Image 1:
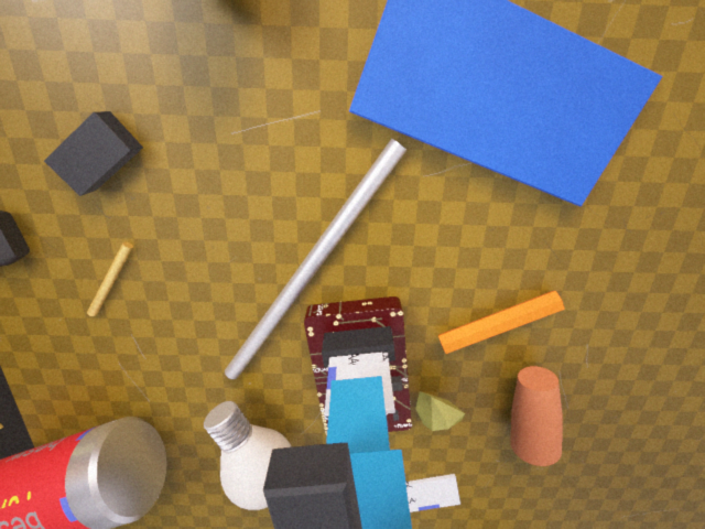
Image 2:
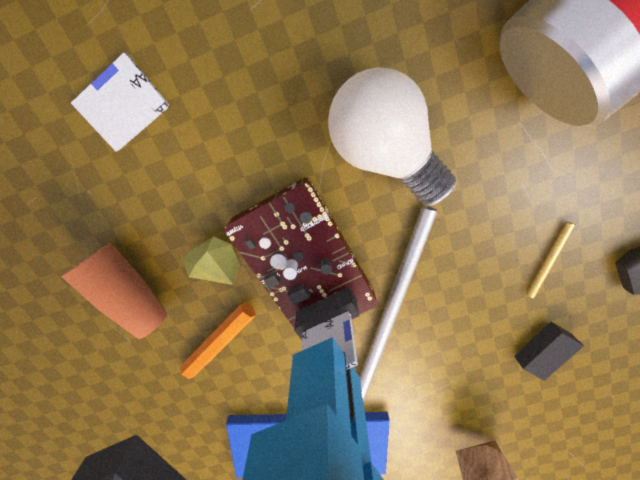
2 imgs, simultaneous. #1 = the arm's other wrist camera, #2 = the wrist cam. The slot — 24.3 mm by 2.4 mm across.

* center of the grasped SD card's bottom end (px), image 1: (358, 356)
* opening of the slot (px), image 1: (358, 356)
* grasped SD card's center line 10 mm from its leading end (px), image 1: (358, 372)
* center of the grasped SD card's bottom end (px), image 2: (326, 322)
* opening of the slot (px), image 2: (326, 322)
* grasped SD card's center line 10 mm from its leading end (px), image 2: (326, 337)
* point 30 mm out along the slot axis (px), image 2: (327, 371)
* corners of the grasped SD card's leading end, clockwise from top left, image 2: (302, 331), (348, 310), (350, 314), (304, 334)
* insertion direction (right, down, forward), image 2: [-0.01, -0.40, 0.92]
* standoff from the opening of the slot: 0.2 mm
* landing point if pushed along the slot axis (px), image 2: (326, 322)
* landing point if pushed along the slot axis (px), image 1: (358, 356)
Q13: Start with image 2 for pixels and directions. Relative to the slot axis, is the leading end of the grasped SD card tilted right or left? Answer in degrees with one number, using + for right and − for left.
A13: 0
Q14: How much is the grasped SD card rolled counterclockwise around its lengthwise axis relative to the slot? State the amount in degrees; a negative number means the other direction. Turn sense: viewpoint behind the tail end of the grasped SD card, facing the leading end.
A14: 0
